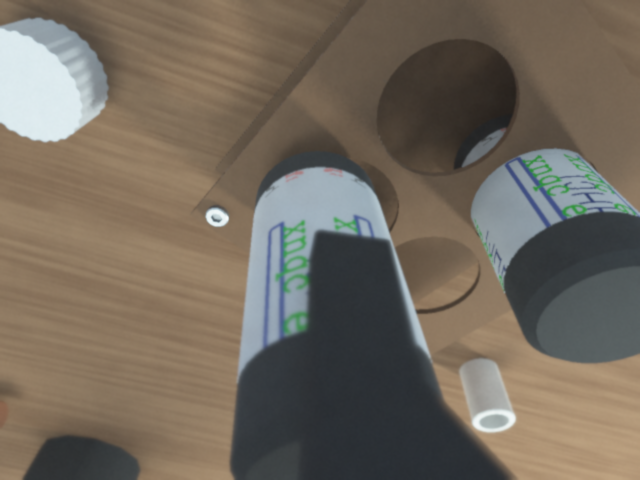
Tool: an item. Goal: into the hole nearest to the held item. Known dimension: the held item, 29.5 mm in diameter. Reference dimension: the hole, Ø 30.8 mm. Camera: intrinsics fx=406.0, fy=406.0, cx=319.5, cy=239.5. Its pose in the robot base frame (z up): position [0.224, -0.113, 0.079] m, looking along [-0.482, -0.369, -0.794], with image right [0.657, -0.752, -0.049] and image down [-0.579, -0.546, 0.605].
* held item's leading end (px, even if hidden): [315, 201]
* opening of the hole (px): [339, 210]
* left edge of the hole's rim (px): [281, 207]
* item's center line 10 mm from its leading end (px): [318, 225]
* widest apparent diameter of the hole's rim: 117 px
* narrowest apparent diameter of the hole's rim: 98 px
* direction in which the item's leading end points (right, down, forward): [-0.07, -0.62, 0.78]
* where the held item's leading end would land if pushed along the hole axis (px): [316, 194]
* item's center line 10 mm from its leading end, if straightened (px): [313, 224]
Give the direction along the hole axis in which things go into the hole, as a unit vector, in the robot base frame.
[0.00, 0.00, -1.00]
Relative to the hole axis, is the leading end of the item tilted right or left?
left
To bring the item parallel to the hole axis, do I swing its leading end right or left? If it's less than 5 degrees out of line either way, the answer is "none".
right
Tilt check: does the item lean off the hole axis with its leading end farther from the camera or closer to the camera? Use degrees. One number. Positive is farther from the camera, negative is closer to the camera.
-1.0
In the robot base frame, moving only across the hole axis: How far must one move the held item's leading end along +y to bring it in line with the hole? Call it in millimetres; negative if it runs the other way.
-7.7
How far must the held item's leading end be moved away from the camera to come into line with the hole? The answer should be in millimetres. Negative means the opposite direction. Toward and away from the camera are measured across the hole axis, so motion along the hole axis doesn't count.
4.4
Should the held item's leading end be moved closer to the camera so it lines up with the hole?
no
